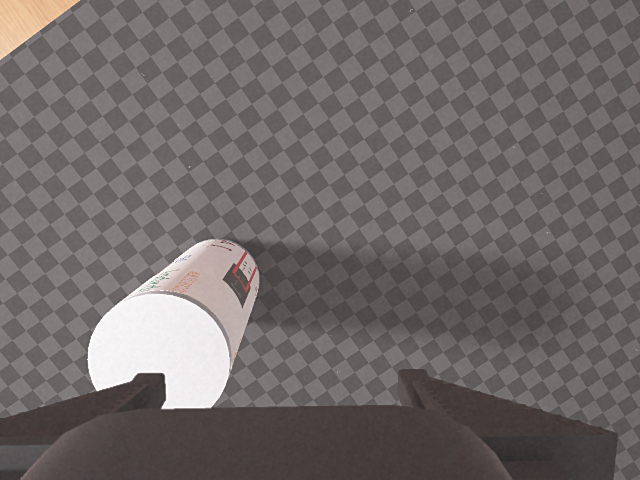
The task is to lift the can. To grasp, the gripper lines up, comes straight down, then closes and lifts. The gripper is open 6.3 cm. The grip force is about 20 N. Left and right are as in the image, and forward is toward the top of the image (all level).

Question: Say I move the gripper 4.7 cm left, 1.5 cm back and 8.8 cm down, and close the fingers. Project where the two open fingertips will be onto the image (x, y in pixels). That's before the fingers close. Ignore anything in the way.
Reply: (114, 332) and (256, 330)

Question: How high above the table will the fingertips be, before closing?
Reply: 9.8 cm

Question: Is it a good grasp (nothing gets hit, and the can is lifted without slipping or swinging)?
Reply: Yes.
